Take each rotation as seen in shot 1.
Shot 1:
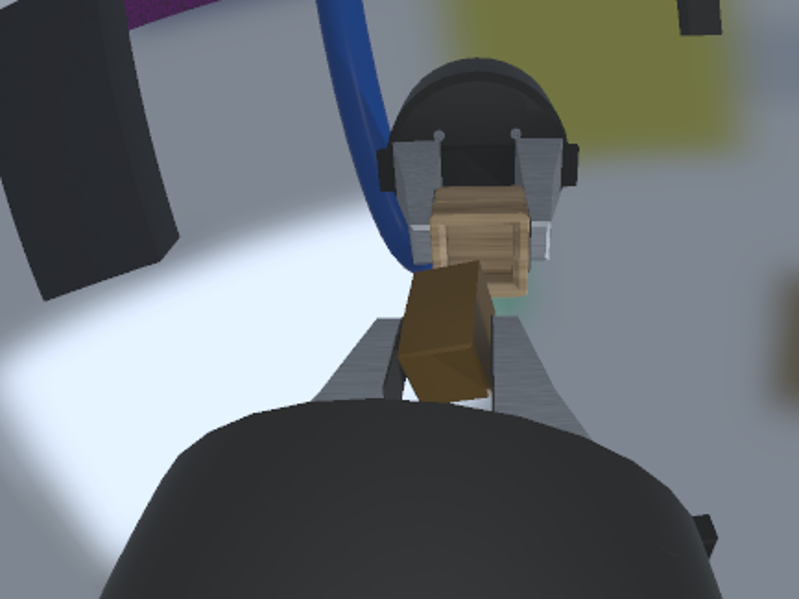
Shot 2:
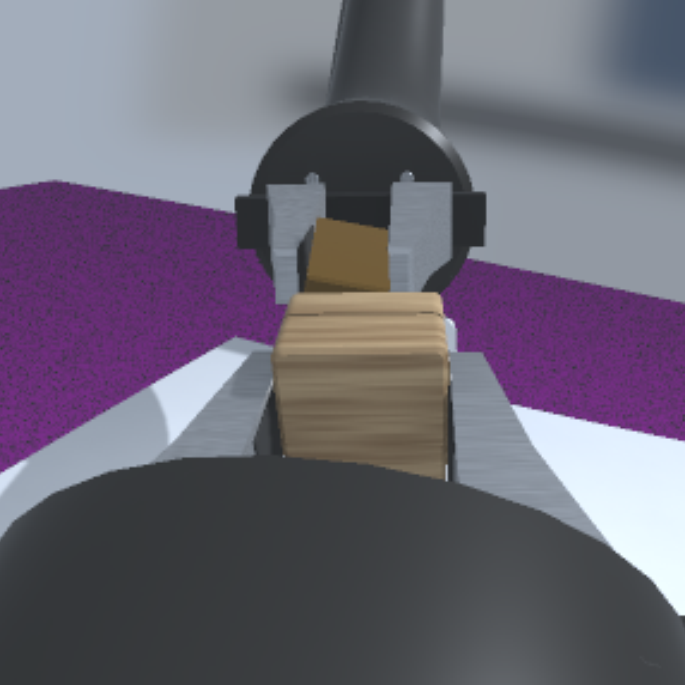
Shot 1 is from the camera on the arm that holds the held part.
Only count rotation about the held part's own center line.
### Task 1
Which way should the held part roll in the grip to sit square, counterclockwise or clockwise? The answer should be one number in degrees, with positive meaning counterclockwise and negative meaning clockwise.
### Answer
-13
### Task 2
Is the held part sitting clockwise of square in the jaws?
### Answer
No
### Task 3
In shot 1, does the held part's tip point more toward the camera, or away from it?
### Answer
Away
